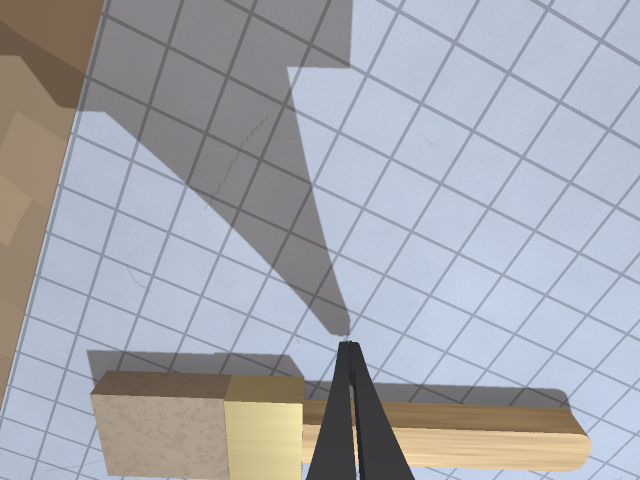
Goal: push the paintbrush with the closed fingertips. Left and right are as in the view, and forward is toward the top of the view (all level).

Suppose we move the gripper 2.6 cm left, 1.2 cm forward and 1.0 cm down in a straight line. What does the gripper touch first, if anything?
The table
